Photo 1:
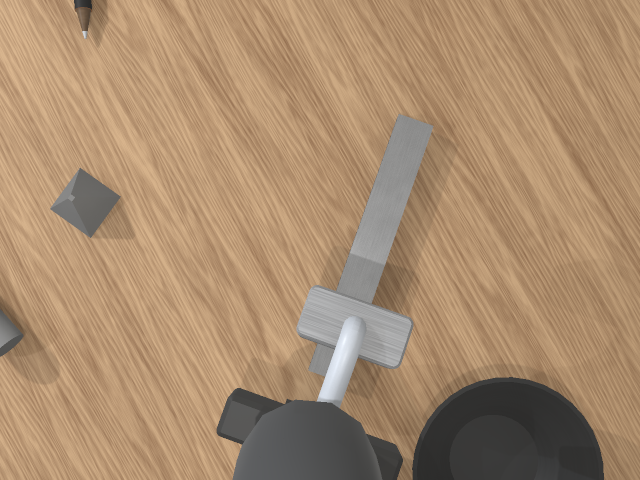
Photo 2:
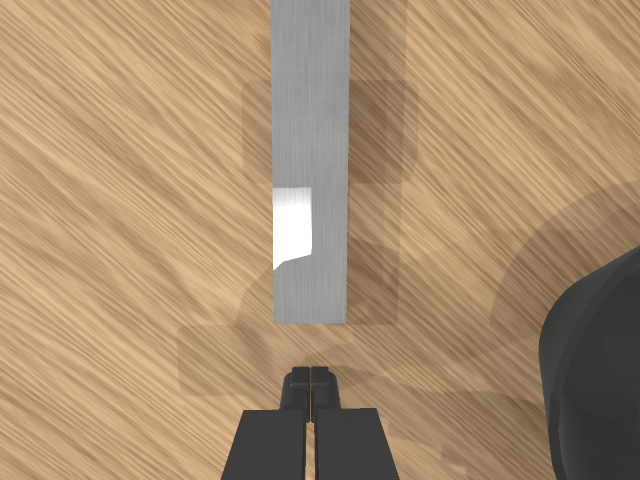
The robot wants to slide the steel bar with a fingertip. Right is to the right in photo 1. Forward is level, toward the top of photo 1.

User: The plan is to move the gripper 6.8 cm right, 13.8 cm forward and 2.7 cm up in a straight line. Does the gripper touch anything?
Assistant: Yes
